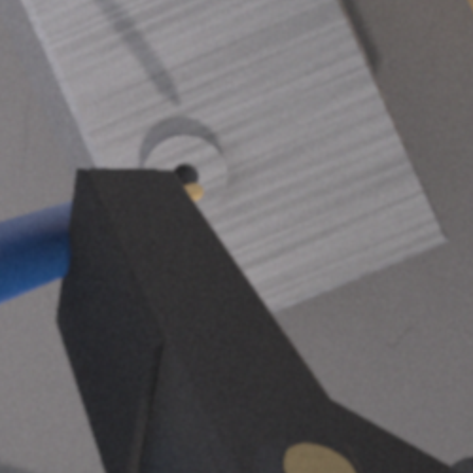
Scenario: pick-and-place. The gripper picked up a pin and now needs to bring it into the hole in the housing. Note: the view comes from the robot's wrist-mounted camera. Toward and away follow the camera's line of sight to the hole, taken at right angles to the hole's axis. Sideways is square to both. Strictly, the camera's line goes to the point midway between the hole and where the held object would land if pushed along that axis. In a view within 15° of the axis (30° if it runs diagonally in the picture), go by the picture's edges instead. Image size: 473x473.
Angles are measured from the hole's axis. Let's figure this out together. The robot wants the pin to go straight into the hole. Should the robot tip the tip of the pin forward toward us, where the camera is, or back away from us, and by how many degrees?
Forward toward us, 32 degrees.

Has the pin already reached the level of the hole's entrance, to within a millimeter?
no

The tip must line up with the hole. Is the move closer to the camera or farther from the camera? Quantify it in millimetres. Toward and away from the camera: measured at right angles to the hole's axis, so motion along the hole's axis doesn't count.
farther, 0.1 mm

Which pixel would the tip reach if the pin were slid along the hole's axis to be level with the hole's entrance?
(183, 179)

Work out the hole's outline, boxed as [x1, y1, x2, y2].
[171, 163, 199, 190]

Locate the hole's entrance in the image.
(185, 176)

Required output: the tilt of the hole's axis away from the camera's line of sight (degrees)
18°

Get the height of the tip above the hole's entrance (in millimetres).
9.6 mm

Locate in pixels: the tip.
(202, 188)

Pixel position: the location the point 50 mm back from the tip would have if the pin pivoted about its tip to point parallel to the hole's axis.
(351, 259)
